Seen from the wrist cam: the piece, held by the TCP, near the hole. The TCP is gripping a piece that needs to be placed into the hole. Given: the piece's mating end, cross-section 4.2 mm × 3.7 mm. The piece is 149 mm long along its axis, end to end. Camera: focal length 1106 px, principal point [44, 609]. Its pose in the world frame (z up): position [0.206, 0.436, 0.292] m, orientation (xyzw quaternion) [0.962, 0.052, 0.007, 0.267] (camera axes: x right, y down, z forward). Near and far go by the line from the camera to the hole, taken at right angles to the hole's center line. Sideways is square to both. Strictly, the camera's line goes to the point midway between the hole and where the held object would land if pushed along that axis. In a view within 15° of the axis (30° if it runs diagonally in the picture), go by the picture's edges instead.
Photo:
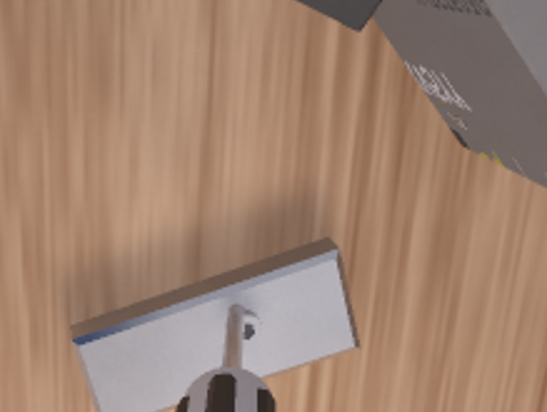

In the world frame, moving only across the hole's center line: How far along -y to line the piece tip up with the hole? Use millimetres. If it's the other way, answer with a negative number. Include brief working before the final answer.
Move right ≈ -0.1 mm, along [0.82, 0.58, 0.00]
Move to the far side ≈ 6.8 mm, along [0.58, -0.82, 0.00]
y: -0.1 × 0.58 + 6.8 × -0.82 = -5.6 mm
Final answer: +5.6

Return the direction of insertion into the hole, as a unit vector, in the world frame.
[0.00, 0.00, -1.00]

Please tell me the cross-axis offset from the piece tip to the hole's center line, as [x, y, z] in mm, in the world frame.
[3.9, -5.6, 0.0]

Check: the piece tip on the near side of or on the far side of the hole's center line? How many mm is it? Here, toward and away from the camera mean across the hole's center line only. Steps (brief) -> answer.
Tip at [236, 311], hole at [245, 331]
Gap along the axis ≈ 3.1 mm
Pushed straight in, it lands at [234, 307]
Its miss has a component of 26.2 px to the near side
Scale that way ≈ 3.88 px/mm
Offset = 26.2 / 3.88 = 6.8 mm
Final answer: 6.8 mm to the near side

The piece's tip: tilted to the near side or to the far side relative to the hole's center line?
Far side

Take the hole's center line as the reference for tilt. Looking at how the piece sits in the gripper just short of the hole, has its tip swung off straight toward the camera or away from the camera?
Its tip has swung 6° away from the camera.

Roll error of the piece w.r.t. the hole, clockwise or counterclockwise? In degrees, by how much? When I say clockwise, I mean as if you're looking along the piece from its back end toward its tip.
Hard to tell from this view: somewhere between 36° clockwise and 0°. A closer look or another angle would help.

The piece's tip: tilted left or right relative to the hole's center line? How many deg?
7° right

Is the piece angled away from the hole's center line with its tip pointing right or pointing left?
Right

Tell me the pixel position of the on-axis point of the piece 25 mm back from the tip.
[234, 339]
